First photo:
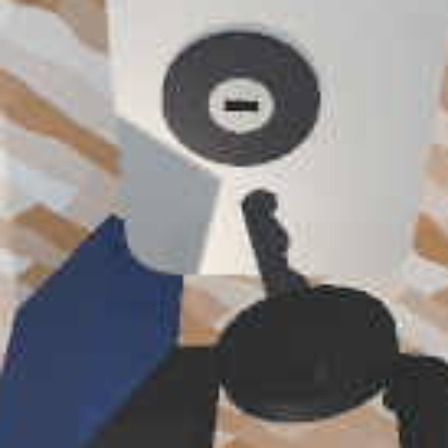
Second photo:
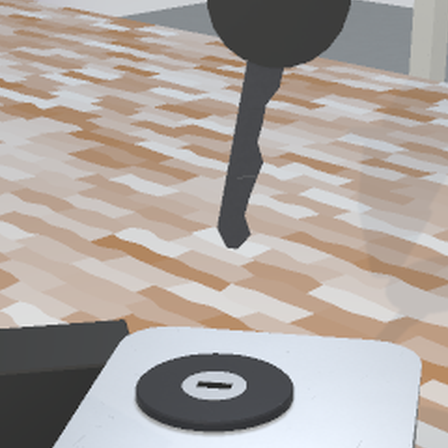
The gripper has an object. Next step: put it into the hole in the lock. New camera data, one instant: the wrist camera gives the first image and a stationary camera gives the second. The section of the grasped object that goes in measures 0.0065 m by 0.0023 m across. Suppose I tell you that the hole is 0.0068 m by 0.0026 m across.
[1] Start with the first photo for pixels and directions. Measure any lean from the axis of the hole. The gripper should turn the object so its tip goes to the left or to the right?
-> So the tip goes to the right.
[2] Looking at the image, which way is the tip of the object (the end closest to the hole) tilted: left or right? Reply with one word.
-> left
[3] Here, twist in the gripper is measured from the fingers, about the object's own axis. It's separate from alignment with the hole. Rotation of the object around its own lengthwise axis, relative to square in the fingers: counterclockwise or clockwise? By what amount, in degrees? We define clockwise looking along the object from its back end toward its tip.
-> Can't tell exactly from this view: somewhere between 5 deg counterclockwise and 33 deg counterclockwise. I'd look again from closer, or from another side.
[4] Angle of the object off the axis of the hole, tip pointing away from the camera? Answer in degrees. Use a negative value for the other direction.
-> +13
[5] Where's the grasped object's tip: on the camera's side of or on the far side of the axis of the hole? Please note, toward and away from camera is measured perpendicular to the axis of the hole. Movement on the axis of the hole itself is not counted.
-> camera's side
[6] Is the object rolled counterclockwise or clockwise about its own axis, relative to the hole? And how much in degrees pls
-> Hard to tell from this view: probably between 9 deg clockwise and 19 deg counterclockwise. A closer look or another angle would help.
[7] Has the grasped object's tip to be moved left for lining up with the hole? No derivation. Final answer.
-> yes
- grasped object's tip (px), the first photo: [257, 195]
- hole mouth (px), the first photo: [240, 105]
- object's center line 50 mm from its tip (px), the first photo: [315, 375]
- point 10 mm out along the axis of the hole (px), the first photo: [240, 137]
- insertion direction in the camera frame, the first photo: [-0.02, -0.69, 0.72]
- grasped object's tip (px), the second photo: [231, 247]
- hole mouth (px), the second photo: [214, 385]
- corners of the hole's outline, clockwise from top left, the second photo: [198, 381], [233, 383], [230, 389], [195, 387]
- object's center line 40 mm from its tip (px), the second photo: [273, 20]
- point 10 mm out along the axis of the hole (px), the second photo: [214, 338]
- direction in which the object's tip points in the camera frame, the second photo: [-0.17, 0.94, 0.30]
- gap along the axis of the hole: 27.8 mm
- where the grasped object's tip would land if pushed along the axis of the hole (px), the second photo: [231, 384]
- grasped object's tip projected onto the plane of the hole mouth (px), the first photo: [257, 101]
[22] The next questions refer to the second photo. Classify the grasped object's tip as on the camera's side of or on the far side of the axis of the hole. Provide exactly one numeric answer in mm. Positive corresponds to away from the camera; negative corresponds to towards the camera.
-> +0.6
